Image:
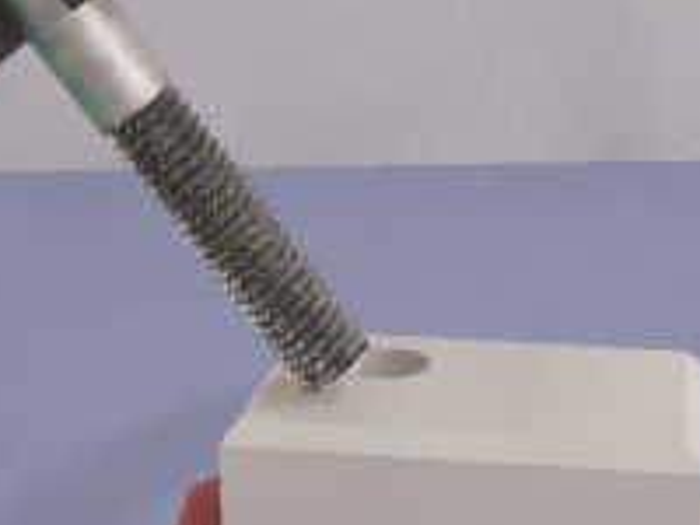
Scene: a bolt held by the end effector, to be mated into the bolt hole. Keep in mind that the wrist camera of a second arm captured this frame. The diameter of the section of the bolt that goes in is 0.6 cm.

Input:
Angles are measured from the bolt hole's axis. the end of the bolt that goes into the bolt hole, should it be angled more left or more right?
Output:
left
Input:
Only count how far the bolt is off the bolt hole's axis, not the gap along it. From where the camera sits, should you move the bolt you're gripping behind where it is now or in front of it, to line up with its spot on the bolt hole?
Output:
Behind
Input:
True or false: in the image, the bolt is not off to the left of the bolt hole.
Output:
False
